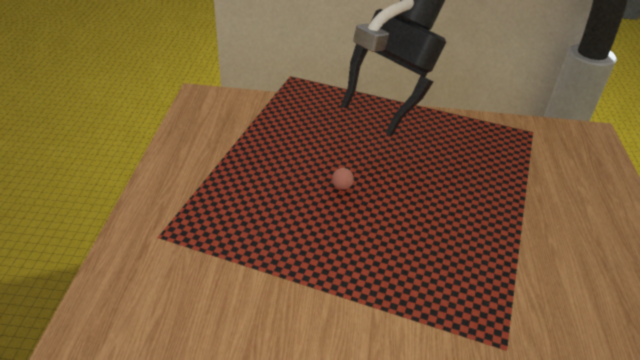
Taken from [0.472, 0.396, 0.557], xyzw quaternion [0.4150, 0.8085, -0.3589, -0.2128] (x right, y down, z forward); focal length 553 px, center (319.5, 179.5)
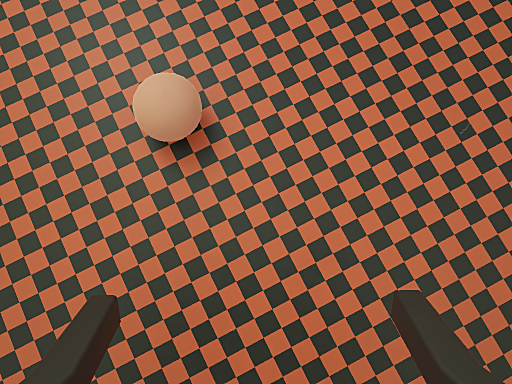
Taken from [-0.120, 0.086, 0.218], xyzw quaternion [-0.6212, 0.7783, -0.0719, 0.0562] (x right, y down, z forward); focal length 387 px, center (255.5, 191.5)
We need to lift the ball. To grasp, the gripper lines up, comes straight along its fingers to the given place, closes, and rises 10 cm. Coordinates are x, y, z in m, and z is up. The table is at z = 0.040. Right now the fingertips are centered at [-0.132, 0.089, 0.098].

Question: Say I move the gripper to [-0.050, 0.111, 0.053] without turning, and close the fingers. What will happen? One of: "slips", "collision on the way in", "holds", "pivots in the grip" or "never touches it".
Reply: holds
